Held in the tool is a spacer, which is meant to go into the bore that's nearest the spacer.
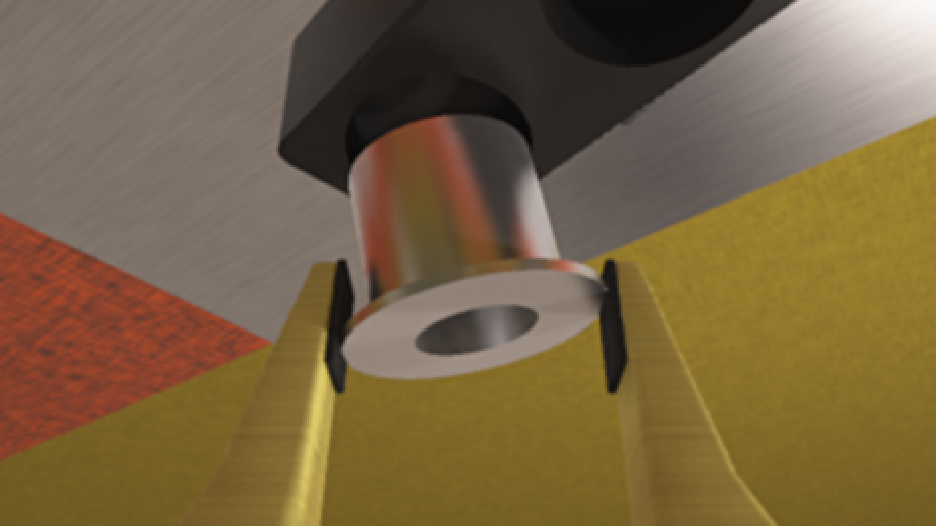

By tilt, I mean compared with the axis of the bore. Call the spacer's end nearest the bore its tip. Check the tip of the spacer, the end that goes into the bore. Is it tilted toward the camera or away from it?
Toward the camera

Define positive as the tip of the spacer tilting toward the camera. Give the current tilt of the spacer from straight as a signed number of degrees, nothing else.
10

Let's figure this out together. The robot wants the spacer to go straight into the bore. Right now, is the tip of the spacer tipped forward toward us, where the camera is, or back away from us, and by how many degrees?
Forward toward us, 10 degrees.

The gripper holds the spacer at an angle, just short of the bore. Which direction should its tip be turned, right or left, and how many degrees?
Right, 10 degrees

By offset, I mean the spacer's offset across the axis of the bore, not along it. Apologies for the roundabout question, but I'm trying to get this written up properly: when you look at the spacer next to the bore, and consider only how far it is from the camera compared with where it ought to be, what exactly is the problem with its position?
It's too close to the camera

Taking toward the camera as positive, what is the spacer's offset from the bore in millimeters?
1.5 mm

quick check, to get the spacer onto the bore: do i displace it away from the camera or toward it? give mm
away from the camera, 1.5 mm
